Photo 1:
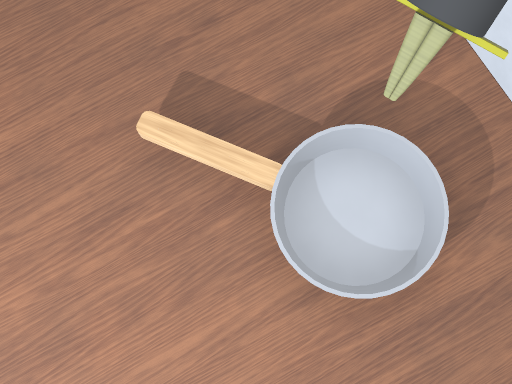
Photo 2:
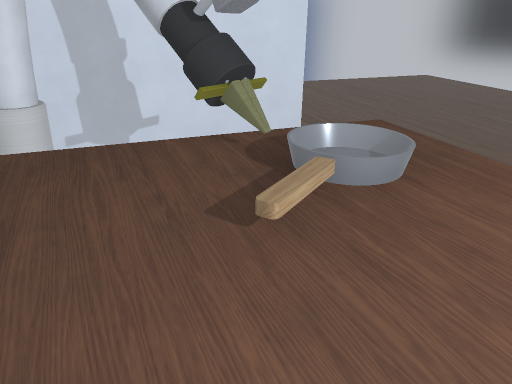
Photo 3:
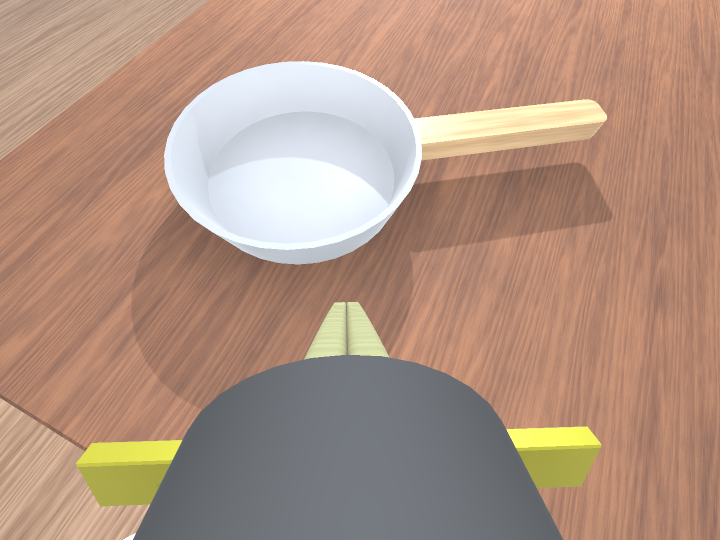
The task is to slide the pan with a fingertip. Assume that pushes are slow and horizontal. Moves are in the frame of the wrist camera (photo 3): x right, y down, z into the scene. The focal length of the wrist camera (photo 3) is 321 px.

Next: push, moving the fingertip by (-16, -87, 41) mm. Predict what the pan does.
It slides along with almost no turn.

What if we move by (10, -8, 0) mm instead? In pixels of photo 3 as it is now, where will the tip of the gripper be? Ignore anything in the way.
(367, 287)
